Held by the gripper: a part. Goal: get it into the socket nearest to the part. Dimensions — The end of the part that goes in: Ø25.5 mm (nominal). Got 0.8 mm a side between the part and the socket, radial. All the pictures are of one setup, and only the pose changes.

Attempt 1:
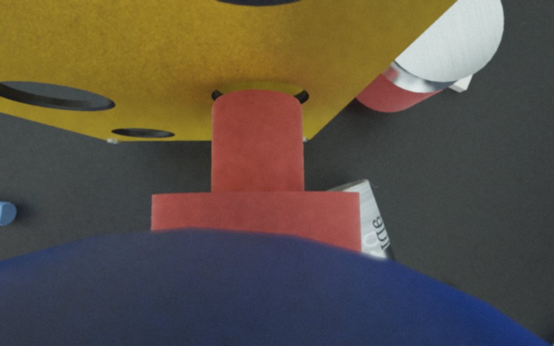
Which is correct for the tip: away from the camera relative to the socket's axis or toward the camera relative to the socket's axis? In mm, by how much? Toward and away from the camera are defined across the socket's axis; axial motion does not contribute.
4.0 mm toward

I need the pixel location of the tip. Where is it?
(257, 105)

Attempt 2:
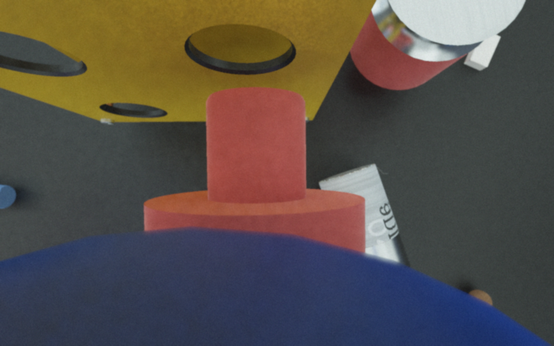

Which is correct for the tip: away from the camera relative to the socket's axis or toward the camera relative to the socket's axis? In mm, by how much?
1.7 mm toward

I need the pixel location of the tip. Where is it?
(256, 99)

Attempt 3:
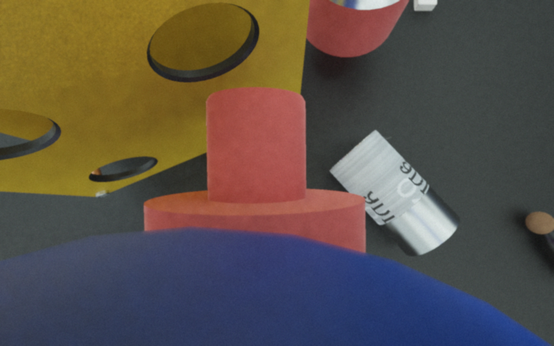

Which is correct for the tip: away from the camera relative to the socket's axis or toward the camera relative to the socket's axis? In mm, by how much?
3.6 mm away

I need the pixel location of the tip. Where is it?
(256, 99)

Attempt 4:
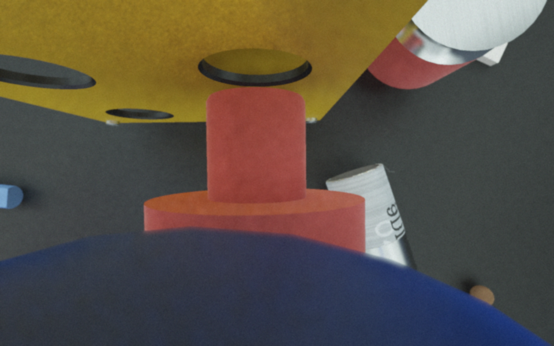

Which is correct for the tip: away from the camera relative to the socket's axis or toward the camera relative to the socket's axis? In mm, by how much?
0.0 mm

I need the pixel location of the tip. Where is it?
(256, 99)
